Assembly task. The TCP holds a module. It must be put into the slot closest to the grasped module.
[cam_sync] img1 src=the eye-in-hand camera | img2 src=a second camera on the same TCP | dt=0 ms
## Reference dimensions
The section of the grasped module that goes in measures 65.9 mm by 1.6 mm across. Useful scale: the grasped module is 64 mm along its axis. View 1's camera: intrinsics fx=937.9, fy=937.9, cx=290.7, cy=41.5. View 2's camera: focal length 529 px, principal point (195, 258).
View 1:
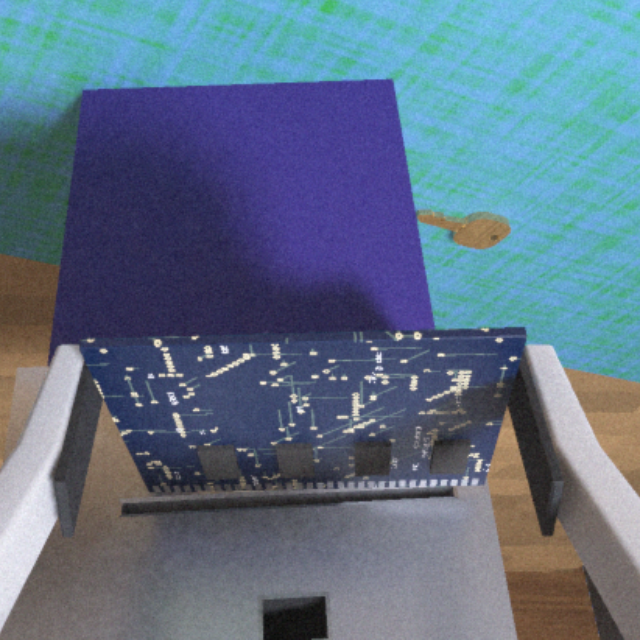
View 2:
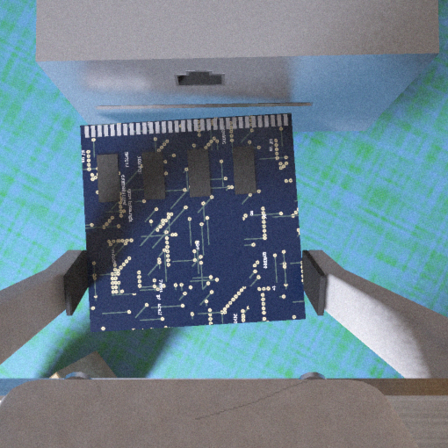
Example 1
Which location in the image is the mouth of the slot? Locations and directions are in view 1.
(288, 498)
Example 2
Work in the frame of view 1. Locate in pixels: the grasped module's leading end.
(315, 485)
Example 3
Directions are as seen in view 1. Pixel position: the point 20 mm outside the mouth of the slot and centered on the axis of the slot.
(289, 462)
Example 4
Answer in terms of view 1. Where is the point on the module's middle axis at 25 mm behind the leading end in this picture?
(310, 437)
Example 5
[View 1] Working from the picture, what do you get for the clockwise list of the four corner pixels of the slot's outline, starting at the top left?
(125, 502), (449, 484), (451, 495), (124, 513)
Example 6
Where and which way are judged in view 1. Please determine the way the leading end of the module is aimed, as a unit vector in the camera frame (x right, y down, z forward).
[0.05, 0.68, 0.73]
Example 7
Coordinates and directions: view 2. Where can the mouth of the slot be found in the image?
(202, 105)
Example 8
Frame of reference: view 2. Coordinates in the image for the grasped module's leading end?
(185, 119)
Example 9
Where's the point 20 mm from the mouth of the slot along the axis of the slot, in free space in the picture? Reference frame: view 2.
(202, 169)
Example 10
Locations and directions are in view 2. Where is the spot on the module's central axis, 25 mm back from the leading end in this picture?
(190, 198)
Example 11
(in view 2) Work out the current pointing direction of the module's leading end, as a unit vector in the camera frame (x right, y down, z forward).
[-0.06, -1.00, 0.05]
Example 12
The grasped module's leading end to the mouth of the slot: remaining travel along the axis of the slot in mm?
4.0 mm
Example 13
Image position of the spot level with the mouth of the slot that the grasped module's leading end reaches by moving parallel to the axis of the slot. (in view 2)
(185, 107)
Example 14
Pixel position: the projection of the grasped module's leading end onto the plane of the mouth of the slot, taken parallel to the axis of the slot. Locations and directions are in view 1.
(314, 491)
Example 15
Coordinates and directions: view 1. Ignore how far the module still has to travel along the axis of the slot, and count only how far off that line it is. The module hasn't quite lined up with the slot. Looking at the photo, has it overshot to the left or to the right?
It has overshot to the right.
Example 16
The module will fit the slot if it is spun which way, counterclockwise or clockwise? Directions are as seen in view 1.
counterclockwise
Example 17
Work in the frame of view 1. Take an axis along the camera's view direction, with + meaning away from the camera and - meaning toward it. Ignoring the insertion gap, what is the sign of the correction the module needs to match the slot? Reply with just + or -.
-
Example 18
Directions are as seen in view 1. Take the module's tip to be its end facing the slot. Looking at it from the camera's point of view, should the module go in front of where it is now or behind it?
front
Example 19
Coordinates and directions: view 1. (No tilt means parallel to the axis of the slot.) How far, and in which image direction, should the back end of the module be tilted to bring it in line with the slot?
3° to the right
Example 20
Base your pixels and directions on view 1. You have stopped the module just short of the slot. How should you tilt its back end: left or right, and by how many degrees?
Right, 3°
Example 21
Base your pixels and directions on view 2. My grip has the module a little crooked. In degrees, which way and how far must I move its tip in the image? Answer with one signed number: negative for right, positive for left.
-3°
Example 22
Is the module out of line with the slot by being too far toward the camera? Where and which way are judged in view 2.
No
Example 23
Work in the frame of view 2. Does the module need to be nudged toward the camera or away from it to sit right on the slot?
Toward it
